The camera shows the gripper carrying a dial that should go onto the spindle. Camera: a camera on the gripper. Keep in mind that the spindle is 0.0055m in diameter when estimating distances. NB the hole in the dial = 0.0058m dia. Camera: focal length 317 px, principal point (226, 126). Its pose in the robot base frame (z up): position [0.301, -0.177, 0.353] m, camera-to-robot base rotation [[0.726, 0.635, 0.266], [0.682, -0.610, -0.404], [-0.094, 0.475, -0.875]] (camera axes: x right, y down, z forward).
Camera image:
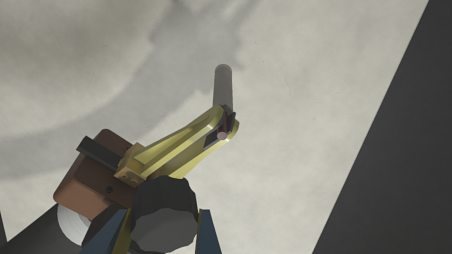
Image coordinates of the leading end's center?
(164, 197)
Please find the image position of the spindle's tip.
(222, 136)
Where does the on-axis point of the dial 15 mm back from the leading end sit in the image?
(165, 223)
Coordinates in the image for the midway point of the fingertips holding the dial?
(166, 218)
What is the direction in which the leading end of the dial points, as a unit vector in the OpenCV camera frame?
[-0.19, -0.56, 0.81]
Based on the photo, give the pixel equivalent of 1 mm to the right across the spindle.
1.9
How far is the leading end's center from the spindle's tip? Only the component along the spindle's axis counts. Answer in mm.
32.5 mm
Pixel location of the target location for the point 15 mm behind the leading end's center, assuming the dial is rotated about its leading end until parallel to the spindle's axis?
(159, 223)
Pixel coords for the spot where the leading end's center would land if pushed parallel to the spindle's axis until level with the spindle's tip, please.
(173, 154)
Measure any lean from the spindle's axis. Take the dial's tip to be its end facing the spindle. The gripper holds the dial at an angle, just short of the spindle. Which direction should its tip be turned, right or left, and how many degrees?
Right, 11 degrees
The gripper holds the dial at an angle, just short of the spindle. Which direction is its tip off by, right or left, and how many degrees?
Left, 11 degrees
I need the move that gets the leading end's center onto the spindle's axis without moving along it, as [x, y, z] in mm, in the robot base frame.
[11.3, 27.4, -1.3]
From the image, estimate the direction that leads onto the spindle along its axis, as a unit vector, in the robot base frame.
[-0.14, 0.01, -0.99]
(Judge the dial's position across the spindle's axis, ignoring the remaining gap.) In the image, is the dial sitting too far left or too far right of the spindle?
Left
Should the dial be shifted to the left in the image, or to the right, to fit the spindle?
It should be shifted to the right.
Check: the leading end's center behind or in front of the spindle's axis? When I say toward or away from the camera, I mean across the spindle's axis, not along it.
behind
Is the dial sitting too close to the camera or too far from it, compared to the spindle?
Too far
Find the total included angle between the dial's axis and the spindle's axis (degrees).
11°
